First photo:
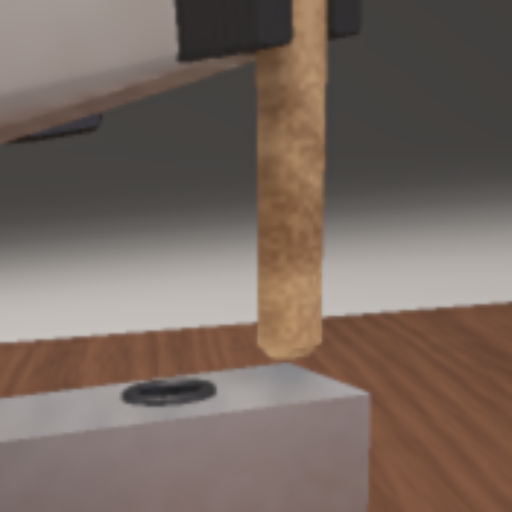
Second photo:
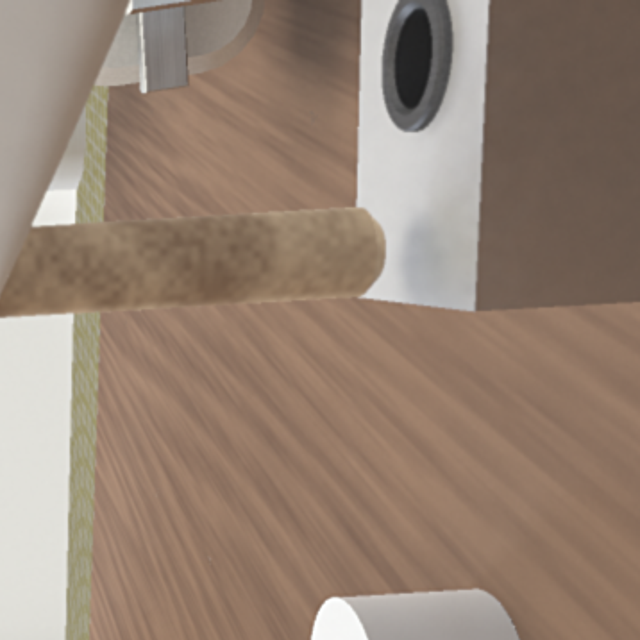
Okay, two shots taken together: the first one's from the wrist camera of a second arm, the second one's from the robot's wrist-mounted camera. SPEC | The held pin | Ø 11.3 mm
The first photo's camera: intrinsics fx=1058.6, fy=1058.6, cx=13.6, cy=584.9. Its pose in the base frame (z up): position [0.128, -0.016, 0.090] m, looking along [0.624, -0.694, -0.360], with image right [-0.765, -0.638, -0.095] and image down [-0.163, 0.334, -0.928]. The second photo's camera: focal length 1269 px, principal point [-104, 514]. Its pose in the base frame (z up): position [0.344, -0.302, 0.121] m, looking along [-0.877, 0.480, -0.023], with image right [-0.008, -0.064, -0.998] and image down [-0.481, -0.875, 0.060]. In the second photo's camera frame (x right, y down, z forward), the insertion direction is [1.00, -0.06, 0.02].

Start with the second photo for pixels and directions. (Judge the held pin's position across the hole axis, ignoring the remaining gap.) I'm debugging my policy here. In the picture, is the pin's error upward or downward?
Downward

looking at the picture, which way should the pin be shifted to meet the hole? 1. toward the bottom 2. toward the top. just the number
2
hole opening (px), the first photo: [168, 387]
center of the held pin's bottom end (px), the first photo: [289, 354]
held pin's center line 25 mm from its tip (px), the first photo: [290, 211]
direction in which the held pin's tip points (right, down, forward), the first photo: [0.09, 0.93, 0.37]
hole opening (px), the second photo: [408, 59]
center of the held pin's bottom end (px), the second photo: [374, 251]
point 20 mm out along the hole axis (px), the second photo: [248, 67]
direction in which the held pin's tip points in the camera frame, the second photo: [1.00, -0.06, 0.01]
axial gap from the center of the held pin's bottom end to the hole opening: 3.4 mm
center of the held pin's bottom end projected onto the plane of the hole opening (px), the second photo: [401, 249]
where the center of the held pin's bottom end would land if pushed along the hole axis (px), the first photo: [289, 372]

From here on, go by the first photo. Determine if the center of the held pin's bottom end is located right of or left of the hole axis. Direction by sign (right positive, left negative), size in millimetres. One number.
21.9

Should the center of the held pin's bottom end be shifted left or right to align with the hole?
left
